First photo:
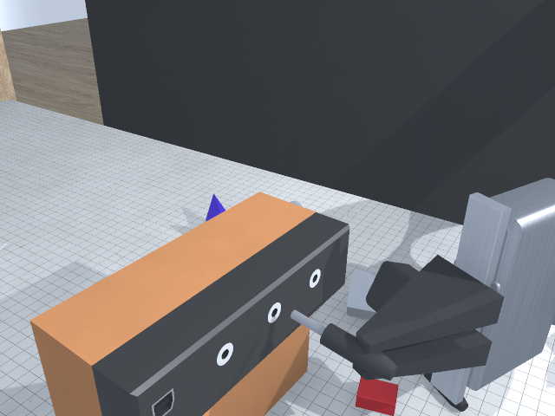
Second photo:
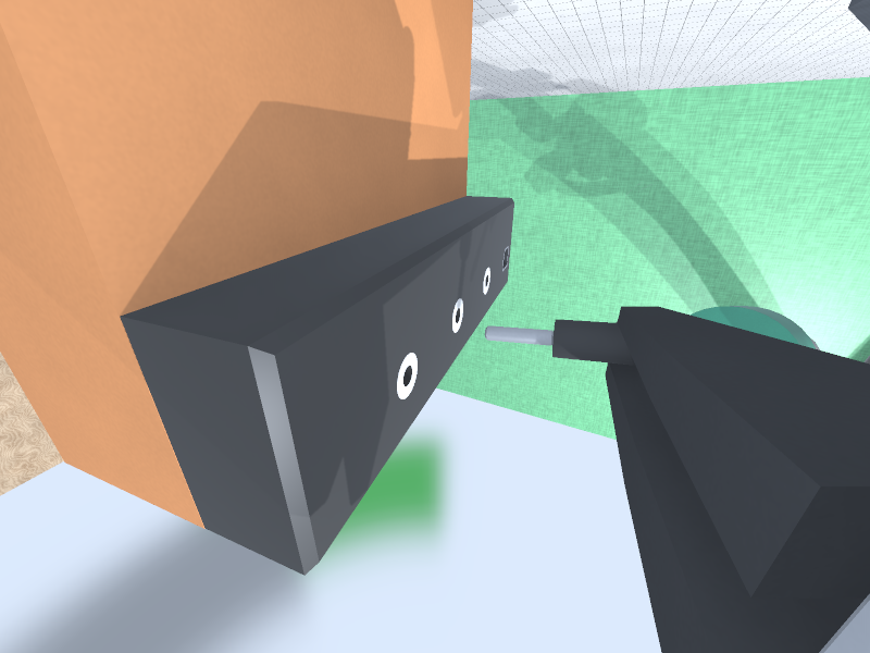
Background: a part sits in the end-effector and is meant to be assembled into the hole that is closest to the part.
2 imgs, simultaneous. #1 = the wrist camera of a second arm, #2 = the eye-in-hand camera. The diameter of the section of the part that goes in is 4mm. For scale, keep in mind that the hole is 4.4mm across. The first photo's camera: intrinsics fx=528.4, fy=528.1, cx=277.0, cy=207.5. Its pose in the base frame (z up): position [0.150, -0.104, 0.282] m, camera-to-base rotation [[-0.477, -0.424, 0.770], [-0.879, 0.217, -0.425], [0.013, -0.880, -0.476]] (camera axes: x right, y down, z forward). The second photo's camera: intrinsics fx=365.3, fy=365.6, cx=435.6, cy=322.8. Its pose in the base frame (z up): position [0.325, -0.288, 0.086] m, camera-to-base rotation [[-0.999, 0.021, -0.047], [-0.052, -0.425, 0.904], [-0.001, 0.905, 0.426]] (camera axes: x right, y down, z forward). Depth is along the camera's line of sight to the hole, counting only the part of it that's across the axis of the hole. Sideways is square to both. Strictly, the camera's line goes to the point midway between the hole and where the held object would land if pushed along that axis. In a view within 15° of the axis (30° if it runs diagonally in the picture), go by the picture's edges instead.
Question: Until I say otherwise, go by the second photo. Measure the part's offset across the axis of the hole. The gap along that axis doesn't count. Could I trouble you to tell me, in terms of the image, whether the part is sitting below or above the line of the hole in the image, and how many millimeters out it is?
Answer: Below, 3 mm
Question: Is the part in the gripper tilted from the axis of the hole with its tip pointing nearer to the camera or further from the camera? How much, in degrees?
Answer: 2° further
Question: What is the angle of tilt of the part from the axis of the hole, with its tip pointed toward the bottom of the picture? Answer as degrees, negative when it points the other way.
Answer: 5
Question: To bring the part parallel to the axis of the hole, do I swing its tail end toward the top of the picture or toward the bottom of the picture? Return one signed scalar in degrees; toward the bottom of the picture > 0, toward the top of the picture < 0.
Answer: 5
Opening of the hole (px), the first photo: (274, 312)
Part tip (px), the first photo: (292, 313)
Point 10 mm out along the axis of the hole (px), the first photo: (292, 321)
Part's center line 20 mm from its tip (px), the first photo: (330, 335)
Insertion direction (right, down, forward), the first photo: [-0.80, -0.30, 0.53]
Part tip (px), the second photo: (486, 332)
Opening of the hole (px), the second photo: (457, 315)
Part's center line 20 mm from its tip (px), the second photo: (562, 338)
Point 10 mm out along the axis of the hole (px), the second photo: (492, 321)
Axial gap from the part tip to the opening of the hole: 9 mm
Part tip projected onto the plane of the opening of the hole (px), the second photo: (456, 327)
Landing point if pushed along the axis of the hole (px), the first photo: (276, 305)
